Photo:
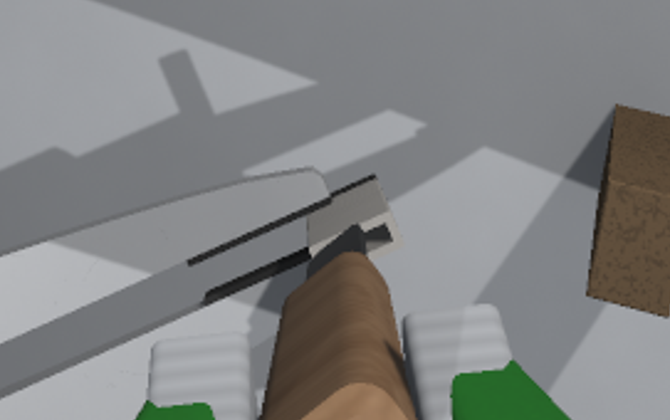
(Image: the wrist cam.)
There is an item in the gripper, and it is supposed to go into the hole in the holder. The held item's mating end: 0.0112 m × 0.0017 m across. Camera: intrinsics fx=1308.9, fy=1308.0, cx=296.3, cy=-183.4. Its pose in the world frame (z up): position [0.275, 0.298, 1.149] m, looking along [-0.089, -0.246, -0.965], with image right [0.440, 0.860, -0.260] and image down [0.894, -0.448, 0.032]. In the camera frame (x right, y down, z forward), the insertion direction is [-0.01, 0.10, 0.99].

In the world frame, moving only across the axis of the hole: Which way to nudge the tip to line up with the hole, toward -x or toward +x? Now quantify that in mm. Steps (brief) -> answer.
Move to the right ≈ 3.8 mm, along [0.44, 0.86, -0.27]
Move toward the bottom of the picture ≈ 1.2 mm, along [0.90, -0.42, 0.13]
x: 3.8 × 0.44 + 1.2 × 0.9 = 2.8 mm
Answer: +x, 2.8 mm
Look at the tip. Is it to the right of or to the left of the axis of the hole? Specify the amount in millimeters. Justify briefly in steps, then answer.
Tip at (336, 240), hole at (356, 246)
Gap along the axis ≈ 0.4 mm
Pushed straight in, it lands at (335, 240)
Its miss has a component of 20.8 px to the left
Scale that way ≈ 5.48 px/mm
Offset = 20.8 / 5.48 = 3.8 mm
Answer: left, 3.8 mm
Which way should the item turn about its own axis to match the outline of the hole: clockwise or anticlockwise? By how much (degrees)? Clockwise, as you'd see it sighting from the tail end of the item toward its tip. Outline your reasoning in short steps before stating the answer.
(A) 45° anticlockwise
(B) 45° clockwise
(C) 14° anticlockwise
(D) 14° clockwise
Across its tip, its midline runs from (318, 254) to (353, 227)
Matched to the hole, that would run from (316, 249) to (355, 231)
So it's rolled about 14° anticlockwise
Answer: D
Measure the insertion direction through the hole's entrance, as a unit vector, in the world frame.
[0.00, -0.30, -0.95]
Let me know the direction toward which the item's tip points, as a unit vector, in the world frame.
[0.08, -0.29, -0.95]
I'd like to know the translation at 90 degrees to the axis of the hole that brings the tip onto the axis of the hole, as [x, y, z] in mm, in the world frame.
[2.7, 2.8, -0.9]
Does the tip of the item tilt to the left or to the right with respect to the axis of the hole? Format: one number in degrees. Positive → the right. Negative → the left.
2
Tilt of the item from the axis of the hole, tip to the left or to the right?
right
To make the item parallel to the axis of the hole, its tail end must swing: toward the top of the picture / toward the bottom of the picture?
down
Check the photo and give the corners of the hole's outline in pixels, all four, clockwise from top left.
(319, 252), (385, 222), (393, 241), (327, 271)
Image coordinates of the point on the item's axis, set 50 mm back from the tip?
(335, 292)
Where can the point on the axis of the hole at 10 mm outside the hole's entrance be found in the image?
(359, 259)
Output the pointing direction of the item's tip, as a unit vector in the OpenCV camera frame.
[0.03, 0.17, 0.99]
